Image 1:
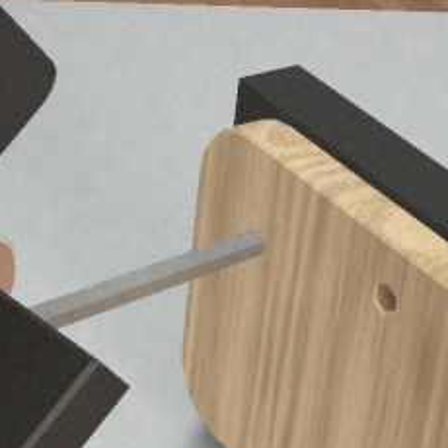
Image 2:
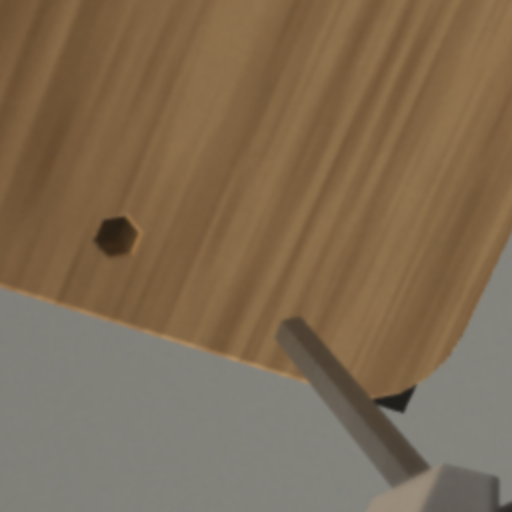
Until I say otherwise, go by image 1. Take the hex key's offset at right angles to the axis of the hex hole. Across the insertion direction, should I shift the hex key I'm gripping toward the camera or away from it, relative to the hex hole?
I should shift it toward the camera.
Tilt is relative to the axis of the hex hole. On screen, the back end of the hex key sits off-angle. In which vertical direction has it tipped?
Down
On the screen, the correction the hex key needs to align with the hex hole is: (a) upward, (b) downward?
(b) downward
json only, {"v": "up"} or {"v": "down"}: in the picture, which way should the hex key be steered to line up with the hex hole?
{"v": "down"}
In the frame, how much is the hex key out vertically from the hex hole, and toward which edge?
12.7 mm, toward the top edge
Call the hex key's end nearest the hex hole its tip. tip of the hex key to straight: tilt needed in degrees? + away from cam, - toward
-6°
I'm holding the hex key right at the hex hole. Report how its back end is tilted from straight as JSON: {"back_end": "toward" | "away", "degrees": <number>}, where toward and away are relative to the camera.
{"back_end": "toward", "degrees": 6}
